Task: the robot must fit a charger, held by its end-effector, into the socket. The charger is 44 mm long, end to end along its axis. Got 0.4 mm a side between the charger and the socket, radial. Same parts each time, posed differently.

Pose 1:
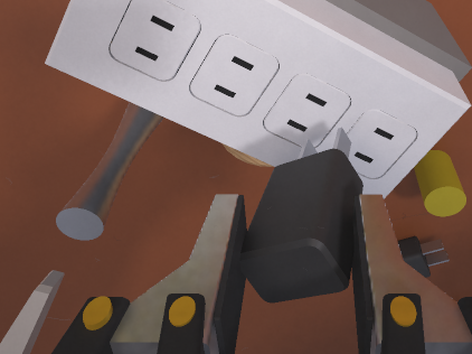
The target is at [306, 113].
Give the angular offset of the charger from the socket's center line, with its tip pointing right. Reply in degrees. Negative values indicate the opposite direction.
13.0
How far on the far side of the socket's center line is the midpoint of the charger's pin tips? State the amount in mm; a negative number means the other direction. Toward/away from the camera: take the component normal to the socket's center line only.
3.8
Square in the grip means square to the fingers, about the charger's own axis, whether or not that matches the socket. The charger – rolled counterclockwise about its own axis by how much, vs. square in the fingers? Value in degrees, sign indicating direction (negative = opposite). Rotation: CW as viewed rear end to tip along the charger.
30.6

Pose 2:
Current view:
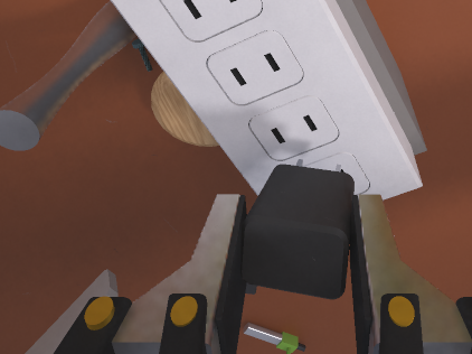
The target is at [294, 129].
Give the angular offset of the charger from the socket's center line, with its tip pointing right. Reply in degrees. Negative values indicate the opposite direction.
9.1
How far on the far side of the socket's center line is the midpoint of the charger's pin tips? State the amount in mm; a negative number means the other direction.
6.1
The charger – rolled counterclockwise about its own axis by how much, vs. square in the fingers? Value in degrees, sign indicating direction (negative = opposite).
-4.1

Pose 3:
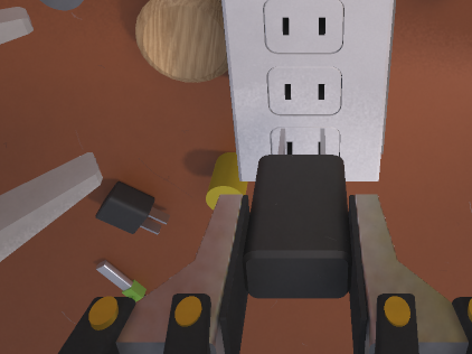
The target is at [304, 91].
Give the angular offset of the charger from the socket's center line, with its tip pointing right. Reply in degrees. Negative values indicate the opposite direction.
0.0
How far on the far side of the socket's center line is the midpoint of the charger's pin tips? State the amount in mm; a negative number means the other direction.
0.0
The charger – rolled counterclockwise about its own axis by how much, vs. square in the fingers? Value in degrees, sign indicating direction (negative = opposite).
0.0
